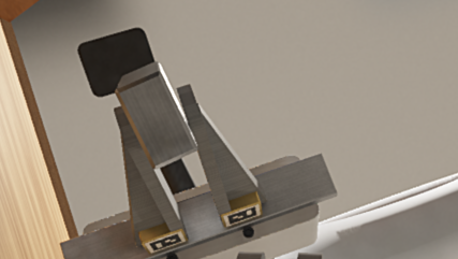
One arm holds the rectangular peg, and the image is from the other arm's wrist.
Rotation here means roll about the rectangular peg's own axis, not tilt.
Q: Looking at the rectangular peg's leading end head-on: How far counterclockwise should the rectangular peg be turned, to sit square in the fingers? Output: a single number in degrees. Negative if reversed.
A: -6
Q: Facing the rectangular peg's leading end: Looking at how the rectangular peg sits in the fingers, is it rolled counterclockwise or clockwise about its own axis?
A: counterclockwise
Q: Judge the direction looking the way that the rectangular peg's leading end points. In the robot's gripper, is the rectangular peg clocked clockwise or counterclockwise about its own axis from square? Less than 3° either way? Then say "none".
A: clockwise
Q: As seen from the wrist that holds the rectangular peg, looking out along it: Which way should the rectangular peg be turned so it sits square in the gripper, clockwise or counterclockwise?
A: counterclockwise
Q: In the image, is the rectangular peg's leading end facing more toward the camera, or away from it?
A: toward
